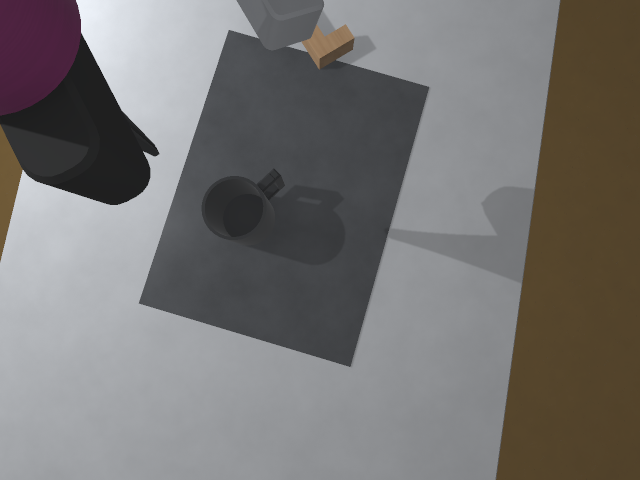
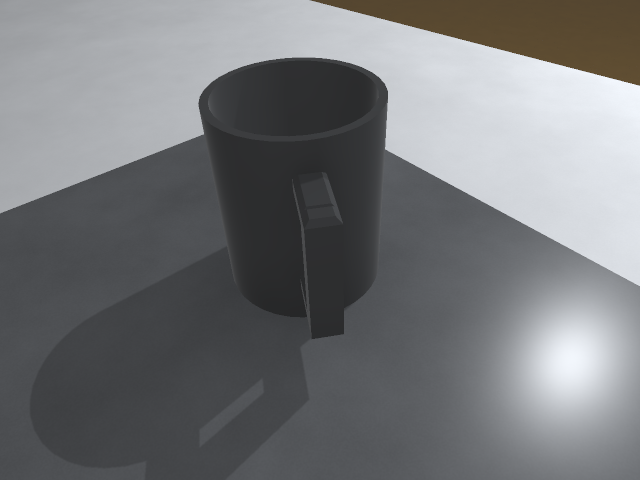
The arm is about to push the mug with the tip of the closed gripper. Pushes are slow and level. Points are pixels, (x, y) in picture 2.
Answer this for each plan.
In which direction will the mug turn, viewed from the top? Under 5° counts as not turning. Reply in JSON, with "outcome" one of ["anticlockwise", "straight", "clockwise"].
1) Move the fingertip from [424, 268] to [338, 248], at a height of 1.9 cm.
{"outcome": "straight"}
